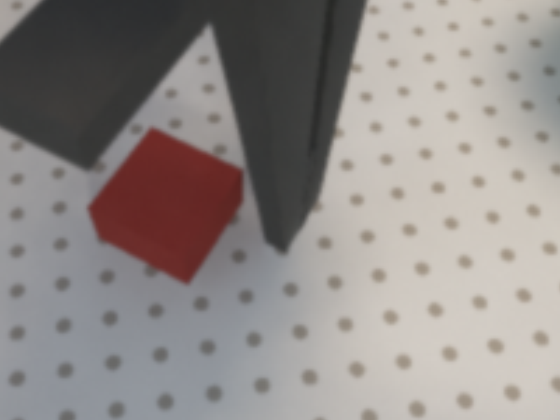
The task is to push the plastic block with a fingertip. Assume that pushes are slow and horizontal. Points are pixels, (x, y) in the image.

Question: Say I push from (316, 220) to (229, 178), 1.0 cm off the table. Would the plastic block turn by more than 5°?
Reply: Yes.
